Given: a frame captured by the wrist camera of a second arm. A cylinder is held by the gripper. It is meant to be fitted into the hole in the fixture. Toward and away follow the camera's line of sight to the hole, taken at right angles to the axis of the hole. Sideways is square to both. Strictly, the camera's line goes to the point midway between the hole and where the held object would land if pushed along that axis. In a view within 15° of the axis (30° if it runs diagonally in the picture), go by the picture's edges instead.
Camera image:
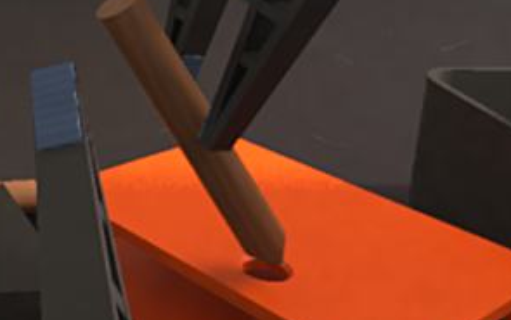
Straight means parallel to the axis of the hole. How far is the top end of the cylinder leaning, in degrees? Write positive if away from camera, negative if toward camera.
-17°
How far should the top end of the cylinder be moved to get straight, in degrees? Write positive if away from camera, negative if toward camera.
+17°
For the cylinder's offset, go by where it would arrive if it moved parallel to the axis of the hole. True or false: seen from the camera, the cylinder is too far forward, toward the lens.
True
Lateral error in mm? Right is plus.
2.5 mm
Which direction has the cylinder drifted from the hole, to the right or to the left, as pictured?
It has drifted to the right.
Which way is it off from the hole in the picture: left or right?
Right
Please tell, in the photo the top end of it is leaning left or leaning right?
left
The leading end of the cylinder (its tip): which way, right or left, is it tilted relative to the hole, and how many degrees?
Right, 31°
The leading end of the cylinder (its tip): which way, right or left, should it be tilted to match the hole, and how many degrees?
Left, 31°
